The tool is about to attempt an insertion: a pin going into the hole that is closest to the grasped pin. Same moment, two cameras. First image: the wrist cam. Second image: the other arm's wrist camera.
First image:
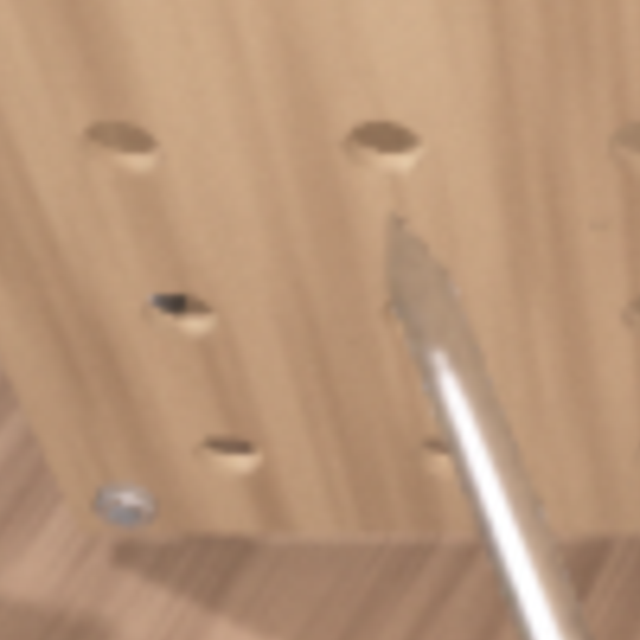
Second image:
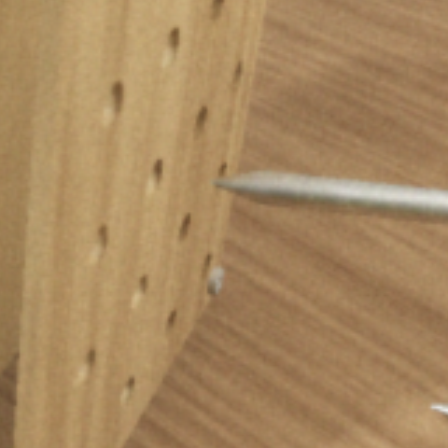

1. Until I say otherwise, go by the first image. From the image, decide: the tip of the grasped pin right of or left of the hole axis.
Right
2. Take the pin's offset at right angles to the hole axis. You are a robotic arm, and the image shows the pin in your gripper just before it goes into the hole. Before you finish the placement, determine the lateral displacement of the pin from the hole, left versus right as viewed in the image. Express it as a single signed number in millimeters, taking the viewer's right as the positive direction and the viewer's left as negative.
+1 mm
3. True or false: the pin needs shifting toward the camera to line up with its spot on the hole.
False
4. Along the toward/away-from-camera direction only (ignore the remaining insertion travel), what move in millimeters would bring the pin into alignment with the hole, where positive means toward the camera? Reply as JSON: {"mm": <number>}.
{"mm": -2}
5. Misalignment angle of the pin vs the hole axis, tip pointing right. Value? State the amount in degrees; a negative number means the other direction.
-20
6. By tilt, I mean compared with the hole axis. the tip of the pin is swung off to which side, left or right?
left
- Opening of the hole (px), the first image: (384, 149)
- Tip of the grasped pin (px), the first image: (392, 215)
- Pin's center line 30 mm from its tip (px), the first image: (521, 549)
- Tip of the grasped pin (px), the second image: (209, 181)
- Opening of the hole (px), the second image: (154, 179)
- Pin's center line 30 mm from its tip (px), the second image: (435, 206)
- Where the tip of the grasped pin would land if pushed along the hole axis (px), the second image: (159, 167)
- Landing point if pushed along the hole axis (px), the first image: (400, 137)
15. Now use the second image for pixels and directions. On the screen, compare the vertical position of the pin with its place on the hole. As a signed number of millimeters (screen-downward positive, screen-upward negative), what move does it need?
+2 mm
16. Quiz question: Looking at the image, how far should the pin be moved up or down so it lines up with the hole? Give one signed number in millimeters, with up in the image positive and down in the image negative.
-2 mm
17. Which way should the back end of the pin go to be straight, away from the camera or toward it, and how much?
Toward the camera, 18 degrees.
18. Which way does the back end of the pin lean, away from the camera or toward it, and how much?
Away from the camera, 18 degrees.
